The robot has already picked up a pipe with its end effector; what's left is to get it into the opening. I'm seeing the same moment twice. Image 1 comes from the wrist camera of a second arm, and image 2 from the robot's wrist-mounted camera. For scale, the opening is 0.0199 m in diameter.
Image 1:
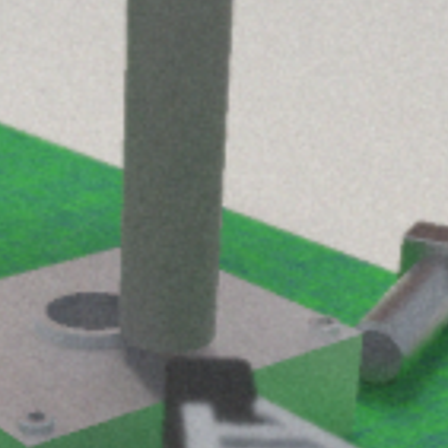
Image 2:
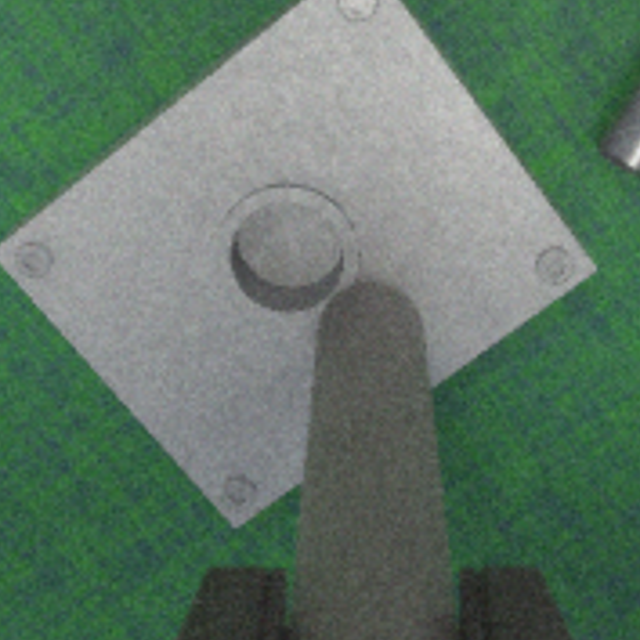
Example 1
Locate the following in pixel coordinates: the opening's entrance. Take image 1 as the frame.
(93, 310)
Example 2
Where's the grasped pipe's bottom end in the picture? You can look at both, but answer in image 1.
(167, 332)
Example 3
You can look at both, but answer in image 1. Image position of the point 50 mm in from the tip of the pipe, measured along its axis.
(176, 80)
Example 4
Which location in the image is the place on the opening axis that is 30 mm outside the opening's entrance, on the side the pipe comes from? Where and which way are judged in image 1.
(95, 170)
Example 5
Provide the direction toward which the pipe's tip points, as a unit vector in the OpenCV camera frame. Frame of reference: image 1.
[0.02, 0.90, 0.44]
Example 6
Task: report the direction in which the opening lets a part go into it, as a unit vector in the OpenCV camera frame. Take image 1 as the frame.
[0.02, 0.90, 0.44]
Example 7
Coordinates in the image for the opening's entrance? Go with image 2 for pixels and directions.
(287, 257)
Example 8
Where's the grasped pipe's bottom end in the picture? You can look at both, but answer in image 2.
(370, 333)
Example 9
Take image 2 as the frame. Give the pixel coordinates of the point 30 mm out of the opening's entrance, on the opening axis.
(278, 309)
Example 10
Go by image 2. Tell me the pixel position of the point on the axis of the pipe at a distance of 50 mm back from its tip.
(371, 440)
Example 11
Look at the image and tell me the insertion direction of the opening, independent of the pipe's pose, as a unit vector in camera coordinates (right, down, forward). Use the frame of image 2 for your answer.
[0.00, -0.38, 0.93]
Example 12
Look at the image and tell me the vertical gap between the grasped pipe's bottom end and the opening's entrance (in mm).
1.1 mm
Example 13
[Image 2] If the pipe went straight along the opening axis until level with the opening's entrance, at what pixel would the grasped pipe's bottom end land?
(370, 331)
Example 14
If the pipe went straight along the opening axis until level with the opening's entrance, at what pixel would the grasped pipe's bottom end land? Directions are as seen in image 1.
(166, 338)
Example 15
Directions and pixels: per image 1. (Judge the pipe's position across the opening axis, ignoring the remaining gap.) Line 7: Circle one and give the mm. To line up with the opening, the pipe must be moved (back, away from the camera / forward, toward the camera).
Back, away from the camera, 13.1 mm
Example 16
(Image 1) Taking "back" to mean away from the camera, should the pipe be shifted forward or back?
back
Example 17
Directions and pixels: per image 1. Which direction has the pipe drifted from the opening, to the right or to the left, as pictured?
It has drifted to the right.
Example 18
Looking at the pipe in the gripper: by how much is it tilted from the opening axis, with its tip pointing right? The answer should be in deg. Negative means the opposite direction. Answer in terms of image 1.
0
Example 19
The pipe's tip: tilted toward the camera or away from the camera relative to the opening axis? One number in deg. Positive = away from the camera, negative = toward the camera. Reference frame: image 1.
0
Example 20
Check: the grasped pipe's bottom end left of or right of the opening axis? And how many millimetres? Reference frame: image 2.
Right, 15.5 mm
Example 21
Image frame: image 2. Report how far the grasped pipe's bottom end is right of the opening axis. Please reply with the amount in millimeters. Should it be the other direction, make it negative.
15.5
